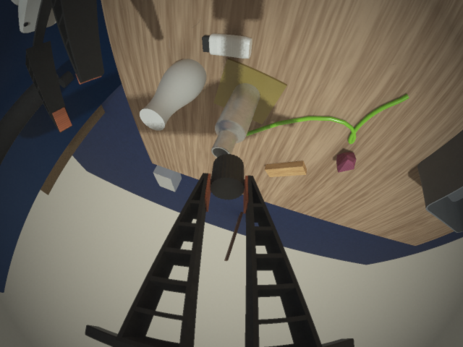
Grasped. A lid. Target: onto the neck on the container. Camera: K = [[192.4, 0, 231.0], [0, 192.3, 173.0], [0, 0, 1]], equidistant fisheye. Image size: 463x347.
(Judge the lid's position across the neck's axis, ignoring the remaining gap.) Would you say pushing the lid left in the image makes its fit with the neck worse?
No
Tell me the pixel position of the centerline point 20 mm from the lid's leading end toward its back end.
(227, 186)
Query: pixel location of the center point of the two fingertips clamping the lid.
(227, 181)
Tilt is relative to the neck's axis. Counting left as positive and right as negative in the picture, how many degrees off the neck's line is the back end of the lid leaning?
-11°
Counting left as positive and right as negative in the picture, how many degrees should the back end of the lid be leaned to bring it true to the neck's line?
11°
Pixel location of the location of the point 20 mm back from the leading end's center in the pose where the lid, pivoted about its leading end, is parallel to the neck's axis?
(219, 188)
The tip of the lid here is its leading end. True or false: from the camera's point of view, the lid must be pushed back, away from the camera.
True
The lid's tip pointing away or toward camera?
away
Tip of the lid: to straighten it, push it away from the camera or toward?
Toward
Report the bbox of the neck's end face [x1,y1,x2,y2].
[211, 146, 230, 160]
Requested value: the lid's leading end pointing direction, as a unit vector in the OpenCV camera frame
[0.03, -0.71, 0.71]
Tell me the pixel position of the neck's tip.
(220, 153)
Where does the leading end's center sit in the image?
(228, 165)
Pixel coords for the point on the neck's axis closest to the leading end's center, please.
(215, 166)
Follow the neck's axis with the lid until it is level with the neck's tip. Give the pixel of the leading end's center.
(233, 152)
